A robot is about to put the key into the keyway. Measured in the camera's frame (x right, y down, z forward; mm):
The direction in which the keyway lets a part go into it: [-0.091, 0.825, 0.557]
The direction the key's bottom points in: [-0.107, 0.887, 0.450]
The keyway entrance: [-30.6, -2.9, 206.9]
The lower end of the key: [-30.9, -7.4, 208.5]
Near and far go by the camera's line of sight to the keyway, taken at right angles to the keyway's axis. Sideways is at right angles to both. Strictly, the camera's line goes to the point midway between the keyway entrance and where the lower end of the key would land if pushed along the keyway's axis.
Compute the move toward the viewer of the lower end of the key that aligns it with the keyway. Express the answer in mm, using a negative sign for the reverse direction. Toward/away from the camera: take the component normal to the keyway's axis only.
+4
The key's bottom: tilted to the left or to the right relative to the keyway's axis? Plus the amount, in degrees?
2° left
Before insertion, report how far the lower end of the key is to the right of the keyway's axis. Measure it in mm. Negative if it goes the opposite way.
0
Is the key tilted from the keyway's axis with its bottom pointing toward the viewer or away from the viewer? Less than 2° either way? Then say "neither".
Toward
